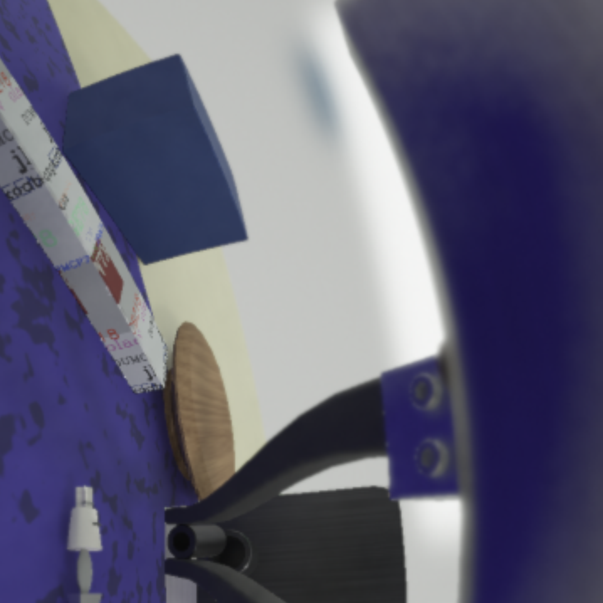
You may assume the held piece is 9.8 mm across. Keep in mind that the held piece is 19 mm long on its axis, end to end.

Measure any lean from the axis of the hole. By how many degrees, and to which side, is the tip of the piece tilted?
12° to the right
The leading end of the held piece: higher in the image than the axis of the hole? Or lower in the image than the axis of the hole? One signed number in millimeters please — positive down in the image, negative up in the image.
-4
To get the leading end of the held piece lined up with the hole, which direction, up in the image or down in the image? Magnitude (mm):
down, 4 mm
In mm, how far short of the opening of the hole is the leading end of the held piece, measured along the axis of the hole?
Can't tell exactly from nearly end-on: about 0 to 15 mm. A look from the side would help.
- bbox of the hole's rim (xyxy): [212, 535, 245, 569]
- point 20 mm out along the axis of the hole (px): [213, 544]
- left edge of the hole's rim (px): [212, 554]
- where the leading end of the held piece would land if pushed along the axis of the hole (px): [214, 542]
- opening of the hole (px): [228, 552]
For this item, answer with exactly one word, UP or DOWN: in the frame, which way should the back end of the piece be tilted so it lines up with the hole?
UP
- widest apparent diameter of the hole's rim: 34 px
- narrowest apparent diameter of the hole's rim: 33 px
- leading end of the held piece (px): [212, 540]
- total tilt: 15 deg
